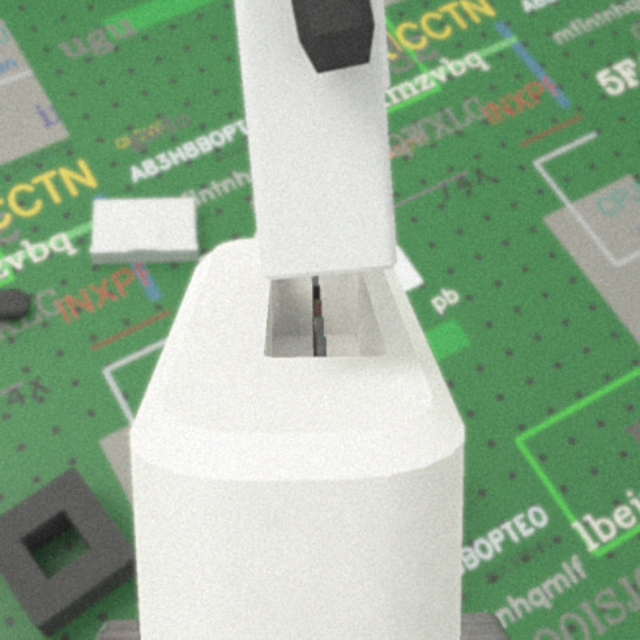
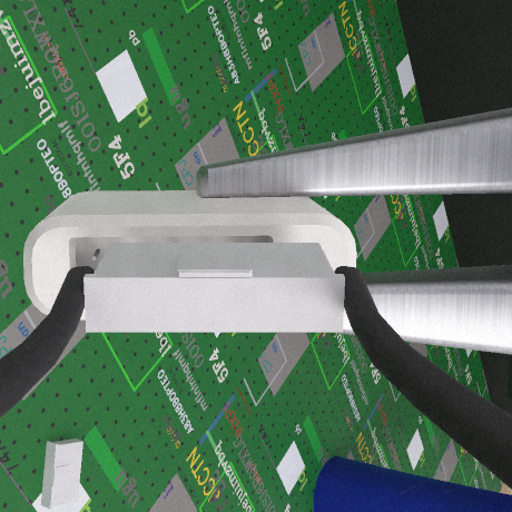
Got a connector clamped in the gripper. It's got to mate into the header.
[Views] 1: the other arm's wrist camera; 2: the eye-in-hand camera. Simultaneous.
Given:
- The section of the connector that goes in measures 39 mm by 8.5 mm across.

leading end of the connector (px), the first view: [322, 233]
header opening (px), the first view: [318, 292]
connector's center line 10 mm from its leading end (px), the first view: [311, 105]
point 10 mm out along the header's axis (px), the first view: [317, 178]
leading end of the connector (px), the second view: [214, 264]
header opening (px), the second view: [171, 258]
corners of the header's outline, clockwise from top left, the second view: [68, 237], [273, 235], [272, 279], [70, 282]
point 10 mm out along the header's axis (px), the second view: [171, 269]
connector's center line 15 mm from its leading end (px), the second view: [214, 288]
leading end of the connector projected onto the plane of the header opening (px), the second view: [213, 257]
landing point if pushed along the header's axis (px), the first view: [323, 315]

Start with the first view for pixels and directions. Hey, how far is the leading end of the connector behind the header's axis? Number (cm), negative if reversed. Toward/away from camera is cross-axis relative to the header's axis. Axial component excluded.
-0.80

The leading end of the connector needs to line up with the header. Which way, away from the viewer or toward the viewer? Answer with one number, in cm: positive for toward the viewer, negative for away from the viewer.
-0.80

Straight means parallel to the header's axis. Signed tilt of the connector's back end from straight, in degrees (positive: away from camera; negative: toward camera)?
+3°

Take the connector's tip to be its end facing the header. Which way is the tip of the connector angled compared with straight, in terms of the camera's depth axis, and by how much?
Toward the camera, 3°

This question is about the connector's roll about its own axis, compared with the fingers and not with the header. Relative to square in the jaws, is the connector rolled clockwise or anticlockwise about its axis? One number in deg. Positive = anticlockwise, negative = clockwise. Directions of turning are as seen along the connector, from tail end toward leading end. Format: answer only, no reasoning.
0

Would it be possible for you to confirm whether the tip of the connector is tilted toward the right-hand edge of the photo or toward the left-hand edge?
It is tilted toward the right-hand edge.

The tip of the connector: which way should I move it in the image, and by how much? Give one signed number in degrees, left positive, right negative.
4°
